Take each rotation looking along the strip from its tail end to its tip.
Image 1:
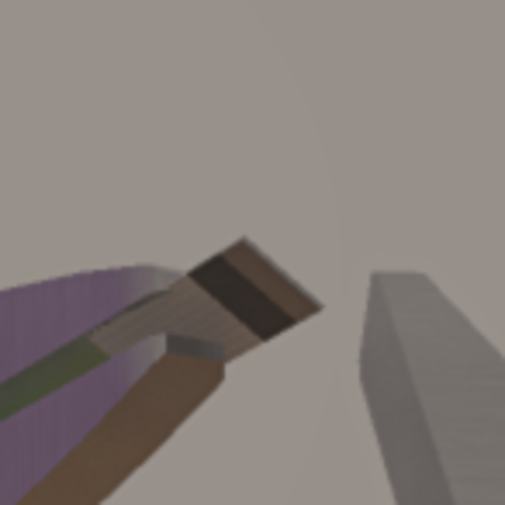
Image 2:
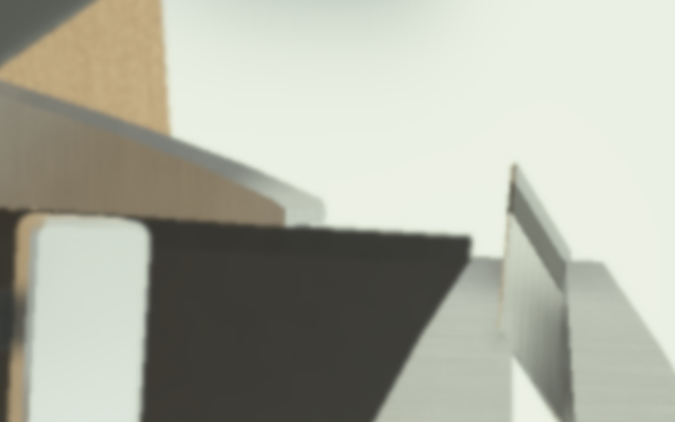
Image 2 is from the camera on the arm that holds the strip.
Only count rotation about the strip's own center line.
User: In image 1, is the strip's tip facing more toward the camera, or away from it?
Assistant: Toward
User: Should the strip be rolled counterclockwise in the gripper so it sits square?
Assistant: No
